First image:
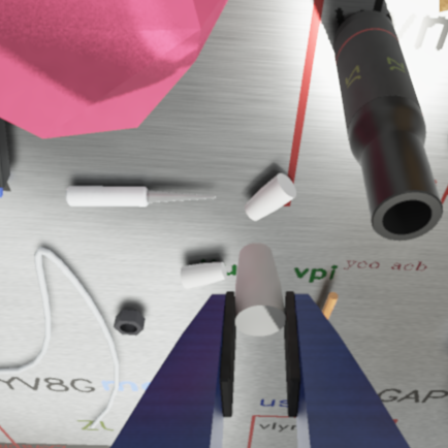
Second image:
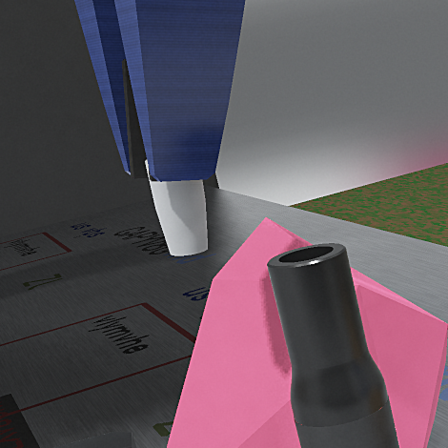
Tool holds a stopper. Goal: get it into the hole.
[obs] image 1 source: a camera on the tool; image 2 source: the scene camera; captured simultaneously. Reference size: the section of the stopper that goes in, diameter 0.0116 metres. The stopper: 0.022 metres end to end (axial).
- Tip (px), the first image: (255, 254)
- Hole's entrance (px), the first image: (406, 217)
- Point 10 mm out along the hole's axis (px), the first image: (414, 248)
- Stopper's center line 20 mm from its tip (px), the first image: (260, 313)
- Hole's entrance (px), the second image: (306, 254)
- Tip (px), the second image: (189, 250)
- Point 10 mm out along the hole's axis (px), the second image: (295, 209)
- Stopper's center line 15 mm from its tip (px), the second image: (177, 188)
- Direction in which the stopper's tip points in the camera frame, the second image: [0.10, 0.94, 0.33]
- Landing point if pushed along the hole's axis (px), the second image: (189, 252)
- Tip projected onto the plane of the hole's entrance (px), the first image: (255, 253)

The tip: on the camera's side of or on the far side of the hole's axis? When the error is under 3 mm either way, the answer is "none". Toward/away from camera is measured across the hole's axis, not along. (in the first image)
Far side

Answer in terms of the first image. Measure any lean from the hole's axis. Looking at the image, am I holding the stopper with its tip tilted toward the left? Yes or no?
Yes

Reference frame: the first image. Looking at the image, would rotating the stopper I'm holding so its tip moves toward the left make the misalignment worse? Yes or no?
Yes

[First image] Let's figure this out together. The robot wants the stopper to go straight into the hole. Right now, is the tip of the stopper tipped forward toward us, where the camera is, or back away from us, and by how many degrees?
Back away from us, 3 degrees.

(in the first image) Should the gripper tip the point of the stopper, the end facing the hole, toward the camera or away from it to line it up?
Toward the camera

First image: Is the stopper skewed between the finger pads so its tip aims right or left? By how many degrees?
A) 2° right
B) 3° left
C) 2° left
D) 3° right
B

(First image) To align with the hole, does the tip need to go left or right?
Right

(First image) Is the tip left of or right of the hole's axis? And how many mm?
Left, 39.4 mm

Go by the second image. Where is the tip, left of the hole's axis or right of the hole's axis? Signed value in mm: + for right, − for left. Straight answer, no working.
-25.2
